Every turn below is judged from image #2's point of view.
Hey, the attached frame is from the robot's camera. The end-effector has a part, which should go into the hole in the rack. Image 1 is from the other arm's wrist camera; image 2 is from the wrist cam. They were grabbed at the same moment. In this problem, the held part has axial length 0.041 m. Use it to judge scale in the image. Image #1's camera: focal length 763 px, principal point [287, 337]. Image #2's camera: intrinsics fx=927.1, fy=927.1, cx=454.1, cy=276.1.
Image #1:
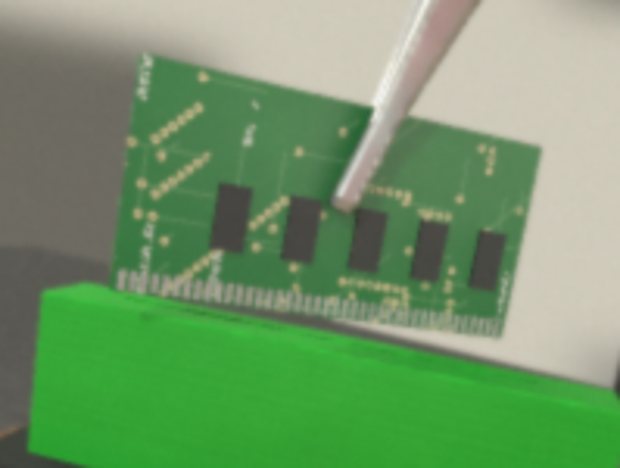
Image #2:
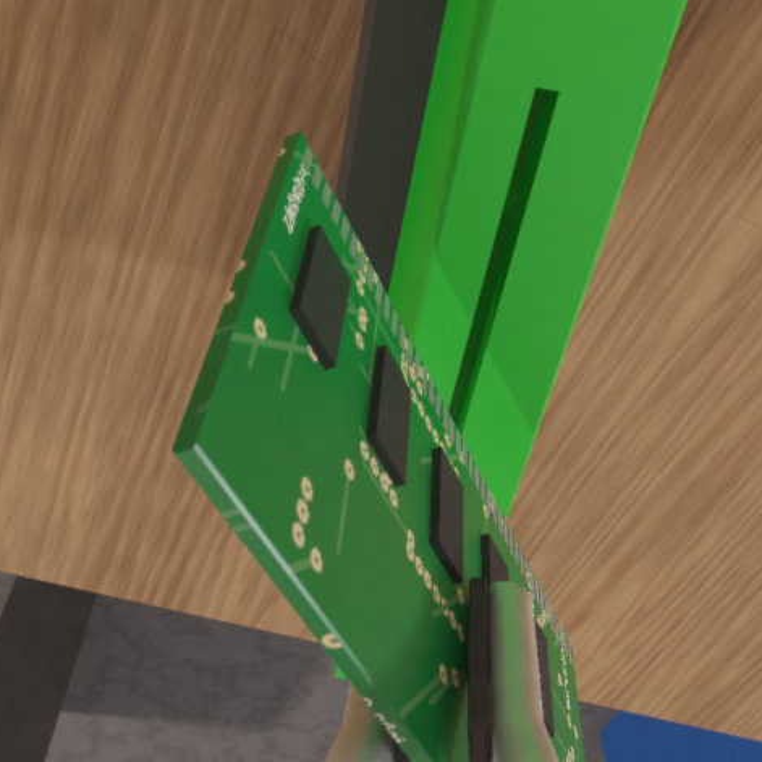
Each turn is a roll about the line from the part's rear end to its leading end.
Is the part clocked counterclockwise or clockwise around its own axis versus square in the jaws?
counterclockwise
